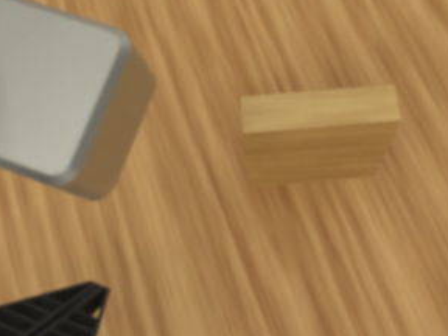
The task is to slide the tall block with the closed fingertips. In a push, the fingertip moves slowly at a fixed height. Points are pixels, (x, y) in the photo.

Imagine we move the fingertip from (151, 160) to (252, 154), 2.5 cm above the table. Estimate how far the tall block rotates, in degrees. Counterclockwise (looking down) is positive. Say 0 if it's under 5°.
0
